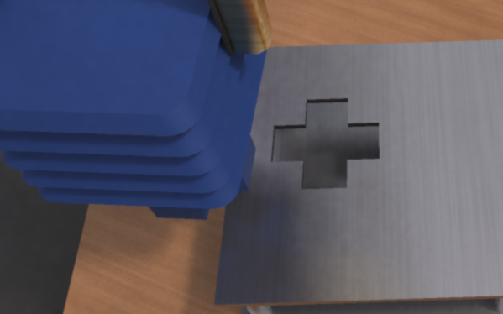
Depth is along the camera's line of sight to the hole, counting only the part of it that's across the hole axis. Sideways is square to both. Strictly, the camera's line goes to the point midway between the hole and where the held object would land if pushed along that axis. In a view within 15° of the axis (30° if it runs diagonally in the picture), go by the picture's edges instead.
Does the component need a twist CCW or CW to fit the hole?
It needs a 5° twist CCW.
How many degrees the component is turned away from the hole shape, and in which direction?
5° clockwise
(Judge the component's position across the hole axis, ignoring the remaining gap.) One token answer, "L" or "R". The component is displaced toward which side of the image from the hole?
L
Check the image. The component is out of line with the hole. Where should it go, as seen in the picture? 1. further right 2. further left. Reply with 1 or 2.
1
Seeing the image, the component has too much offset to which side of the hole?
The left
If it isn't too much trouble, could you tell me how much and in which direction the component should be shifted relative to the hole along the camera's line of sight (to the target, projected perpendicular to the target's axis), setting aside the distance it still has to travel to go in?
0.8 mm away from the camera
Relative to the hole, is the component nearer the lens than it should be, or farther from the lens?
Nearer
